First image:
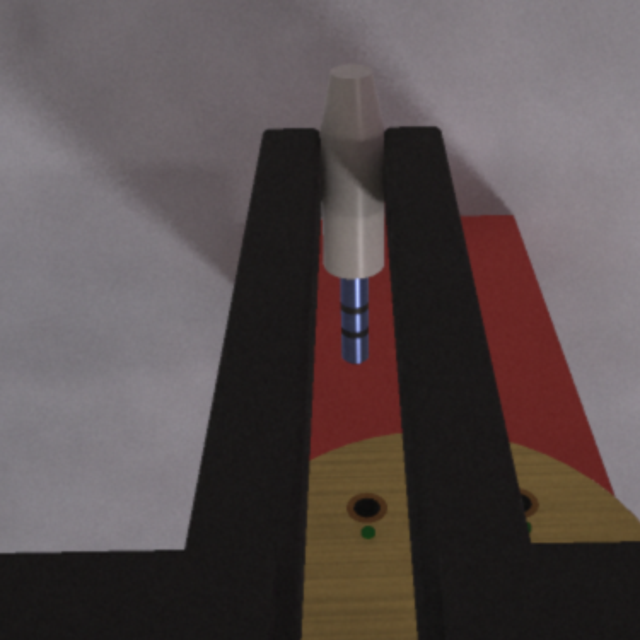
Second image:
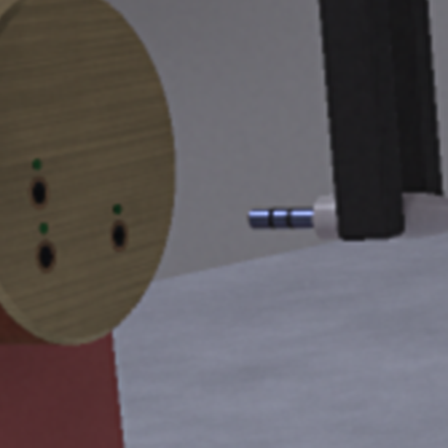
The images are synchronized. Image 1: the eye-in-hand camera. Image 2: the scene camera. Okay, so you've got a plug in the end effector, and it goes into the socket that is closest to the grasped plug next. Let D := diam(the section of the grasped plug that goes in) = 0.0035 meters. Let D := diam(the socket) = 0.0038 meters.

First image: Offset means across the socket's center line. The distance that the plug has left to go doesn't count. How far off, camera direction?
2.3 mm too close to the camera.
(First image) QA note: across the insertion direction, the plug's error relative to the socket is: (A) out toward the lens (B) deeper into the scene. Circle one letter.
A
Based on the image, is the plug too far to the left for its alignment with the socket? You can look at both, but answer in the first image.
Yes
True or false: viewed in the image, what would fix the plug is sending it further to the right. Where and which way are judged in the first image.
True
